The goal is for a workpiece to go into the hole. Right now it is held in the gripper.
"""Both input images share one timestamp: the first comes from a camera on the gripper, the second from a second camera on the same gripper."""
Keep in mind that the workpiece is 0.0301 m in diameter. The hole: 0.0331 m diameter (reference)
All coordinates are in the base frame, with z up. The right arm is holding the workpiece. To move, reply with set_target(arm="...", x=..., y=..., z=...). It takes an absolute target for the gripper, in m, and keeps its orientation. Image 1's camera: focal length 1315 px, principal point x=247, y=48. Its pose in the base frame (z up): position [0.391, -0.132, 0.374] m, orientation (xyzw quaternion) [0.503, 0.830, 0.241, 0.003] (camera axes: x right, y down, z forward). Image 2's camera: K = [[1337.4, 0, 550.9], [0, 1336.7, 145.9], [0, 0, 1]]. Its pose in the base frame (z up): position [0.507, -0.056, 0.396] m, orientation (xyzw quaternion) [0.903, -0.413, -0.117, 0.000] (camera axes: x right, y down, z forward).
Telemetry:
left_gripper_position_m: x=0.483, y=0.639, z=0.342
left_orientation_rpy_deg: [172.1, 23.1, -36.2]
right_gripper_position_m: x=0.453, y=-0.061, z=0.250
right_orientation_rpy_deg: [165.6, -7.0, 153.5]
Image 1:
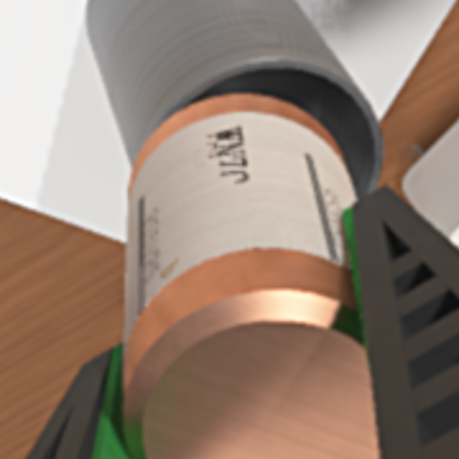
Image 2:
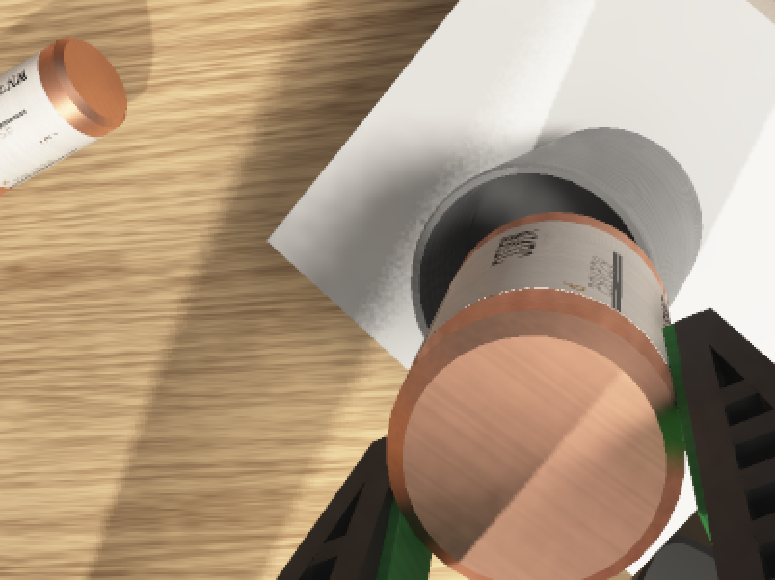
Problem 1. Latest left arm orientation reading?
[172.1, 23.1, -36.2]

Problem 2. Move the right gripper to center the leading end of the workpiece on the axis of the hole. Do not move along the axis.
set_target(arm="right", x=0.452, y=-0.056, z=0.250)

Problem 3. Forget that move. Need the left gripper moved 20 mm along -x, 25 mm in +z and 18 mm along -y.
set_target(arm="left", x=0.463, y=0.621, z=0.367)
